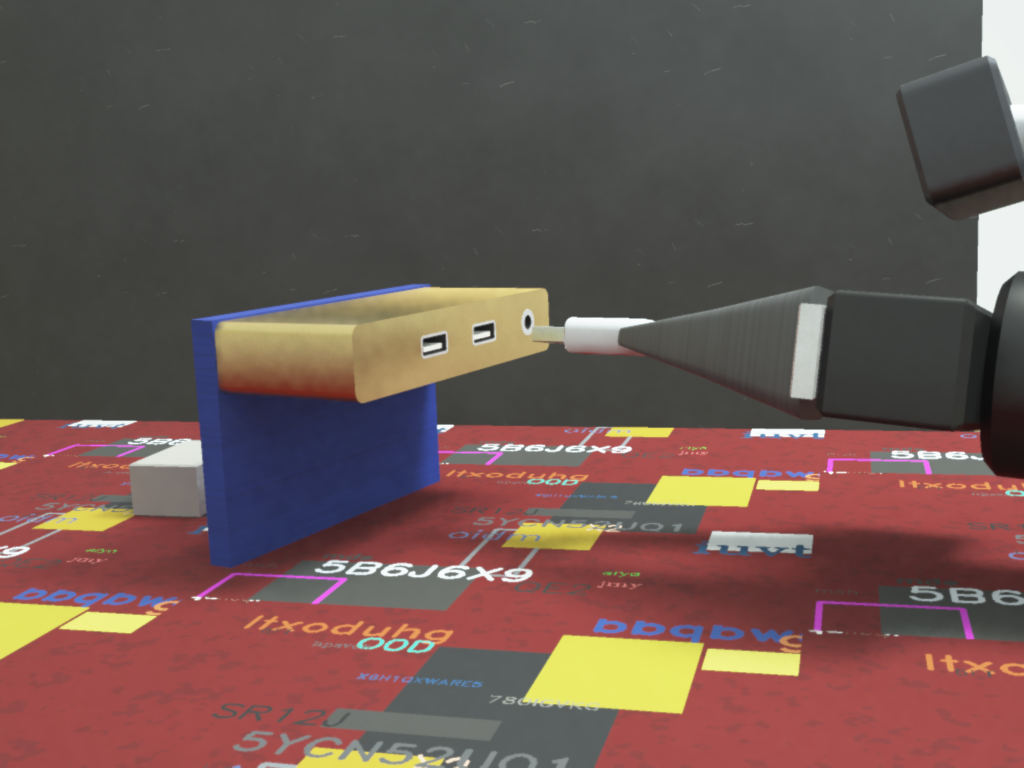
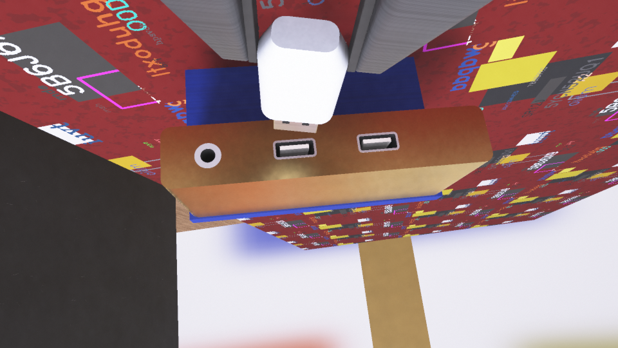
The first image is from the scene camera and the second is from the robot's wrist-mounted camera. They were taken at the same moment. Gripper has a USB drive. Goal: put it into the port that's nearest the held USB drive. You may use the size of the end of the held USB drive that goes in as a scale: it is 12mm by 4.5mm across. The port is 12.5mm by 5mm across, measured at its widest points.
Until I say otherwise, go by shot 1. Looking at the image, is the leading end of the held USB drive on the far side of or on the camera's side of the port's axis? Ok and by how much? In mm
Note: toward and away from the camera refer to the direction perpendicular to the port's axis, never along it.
far side, 0.7 mm

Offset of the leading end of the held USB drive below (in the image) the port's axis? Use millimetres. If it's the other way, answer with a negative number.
+0.2

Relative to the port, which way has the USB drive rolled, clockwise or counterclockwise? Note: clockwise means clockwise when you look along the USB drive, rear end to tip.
clockwise

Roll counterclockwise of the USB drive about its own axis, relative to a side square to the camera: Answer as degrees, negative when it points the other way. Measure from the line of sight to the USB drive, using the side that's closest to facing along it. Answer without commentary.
-3

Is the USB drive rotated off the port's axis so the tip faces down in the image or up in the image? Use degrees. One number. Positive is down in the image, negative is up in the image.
0

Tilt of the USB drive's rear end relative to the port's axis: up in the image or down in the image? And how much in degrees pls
0 degrees
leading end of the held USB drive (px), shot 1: (540, 334)
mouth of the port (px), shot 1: (484, 332)
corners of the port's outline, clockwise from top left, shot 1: (473, 326), (494, 322), (494, 338), (474, 343)
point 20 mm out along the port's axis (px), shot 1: (541, 334)
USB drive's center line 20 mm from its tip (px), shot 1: (601, 336)
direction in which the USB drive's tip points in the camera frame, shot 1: [-0.87, -0.04, 0.49]
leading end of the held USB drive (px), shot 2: (295, 124)
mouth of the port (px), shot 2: (294, 148)
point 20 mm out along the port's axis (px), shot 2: (297, 123)
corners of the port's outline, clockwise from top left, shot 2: (275, 143), (312, 140), (314, 154), (276, 157)
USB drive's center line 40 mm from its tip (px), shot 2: (305, 37)
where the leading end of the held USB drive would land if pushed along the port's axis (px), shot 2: (292, 148)
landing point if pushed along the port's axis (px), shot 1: (485, 333)
